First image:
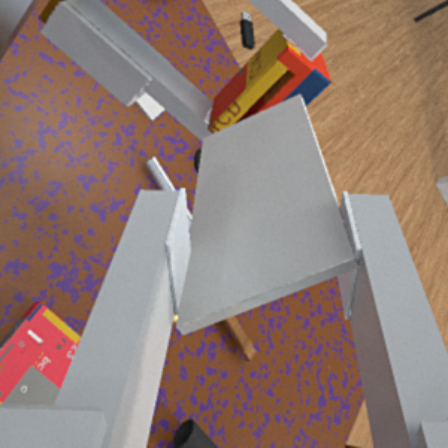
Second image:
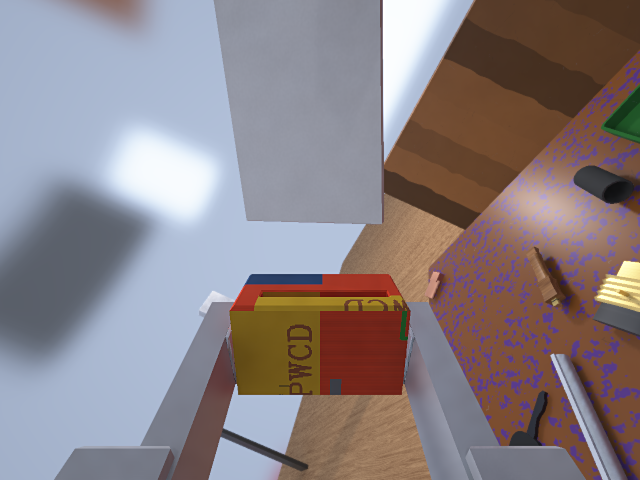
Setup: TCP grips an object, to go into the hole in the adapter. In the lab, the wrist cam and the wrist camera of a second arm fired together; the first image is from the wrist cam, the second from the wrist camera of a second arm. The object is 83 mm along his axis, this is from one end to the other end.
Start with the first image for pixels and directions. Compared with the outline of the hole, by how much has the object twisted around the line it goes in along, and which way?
Clockwise, 23°.

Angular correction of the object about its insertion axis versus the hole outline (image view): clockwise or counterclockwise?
counterclockwise
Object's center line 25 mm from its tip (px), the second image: [301, 129]

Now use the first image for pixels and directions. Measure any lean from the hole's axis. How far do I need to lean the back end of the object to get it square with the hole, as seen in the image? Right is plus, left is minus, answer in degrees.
-3°

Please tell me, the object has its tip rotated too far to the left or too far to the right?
Too far to the left.
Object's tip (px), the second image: [309, 221]

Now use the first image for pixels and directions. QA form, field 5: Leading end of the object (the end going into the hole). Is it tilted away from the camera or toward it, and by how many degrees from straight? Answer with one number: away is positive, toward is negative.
3°
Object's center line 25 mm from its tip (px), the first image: [255, 153]
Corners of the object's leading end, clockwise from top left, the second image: [246, 220], [252, 218], [384, 221], [381, 224]
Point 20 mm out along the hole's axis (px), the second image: [324, 237]
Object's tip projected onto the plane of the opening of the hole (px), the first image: [253, 89]
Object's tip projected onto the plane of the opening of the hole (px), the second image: [310, 303]
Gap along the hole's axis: 27.1 mm
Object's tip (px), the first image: [252, 119]
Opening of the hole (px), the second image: [324, 293]
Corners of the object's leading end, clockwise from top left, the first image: [203, 138], [299, 93], [303, 100], [207, 144]

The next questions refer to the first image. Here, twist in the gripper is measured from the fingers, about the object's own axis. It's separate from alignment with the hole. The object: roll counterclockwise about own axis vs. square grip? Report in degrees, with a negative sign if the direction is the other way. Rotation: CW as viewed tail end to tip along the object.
27
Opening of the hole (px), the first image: [258, 105]

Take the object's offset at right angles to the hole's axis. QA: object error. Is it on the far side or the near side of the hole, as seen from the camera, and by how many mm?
Near side, 8.1 mm

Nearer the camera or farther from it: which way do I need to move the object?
Farther from it.
